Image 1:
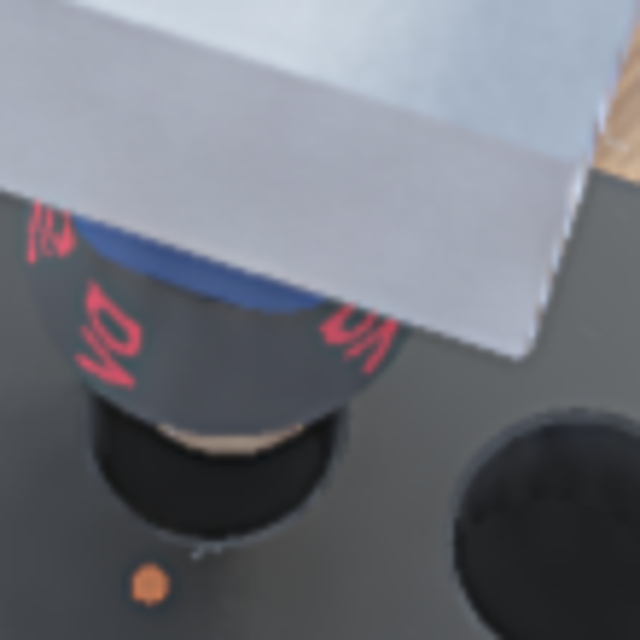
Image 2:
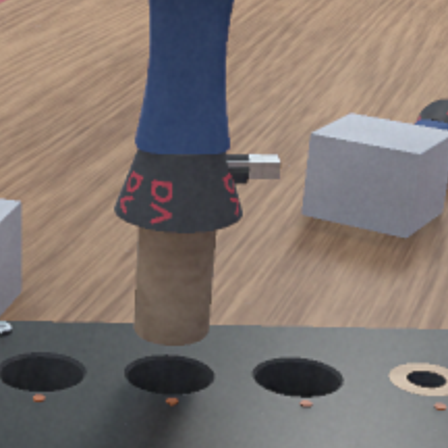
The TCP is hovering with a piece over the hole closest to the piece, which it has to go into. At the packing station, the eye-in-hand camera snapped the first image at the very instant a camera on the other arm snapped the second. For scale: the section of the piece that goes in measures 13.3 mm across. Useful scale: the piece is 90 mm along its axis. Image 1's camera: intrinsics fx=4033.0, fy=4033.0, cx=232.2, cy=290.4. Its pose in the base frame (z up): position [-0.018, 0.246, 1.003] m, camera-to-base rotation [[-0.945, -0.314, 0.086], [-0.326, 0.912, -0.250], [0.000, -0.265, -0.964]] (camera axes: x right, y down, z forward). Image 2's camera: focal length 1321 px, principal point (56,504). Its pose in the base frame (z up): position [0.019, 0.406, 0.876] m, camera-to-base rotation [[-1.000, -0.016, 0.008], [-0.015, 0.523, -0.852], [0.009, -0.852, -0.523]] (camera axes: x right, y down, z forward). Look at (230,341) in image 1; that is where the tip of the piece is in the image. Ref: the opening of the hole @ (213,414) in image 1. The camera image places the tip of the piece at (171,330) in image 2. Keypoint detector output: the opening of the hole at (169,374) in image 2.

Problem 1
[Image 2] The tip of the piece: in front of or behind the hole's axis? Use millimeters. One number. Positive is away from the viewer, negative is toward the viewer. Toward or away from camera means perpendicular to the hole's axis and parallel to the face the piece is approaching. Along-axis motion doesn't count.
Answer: 2.7

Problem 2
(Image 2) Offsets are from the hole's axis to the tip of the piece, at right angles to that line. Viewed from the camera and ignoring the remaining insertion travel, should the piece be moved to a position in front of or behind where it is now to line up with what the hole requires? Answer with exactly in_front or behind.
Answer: in_front
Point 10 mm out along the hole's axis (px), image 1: (212,372)
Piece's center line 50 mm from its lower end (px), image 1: (229,61)
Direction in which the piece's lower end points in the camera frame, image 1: [0.00, 0.26, 0.96]
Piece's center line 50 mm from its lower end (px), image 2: (188,35)
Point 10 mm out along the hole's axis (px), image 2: (172,321)
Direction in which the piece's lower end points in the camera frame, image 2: [-0.01, 0.85, 0.52]
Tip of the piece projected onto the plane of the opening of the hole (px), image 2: (168,367)
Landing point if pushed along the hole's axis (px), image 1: (230,372)
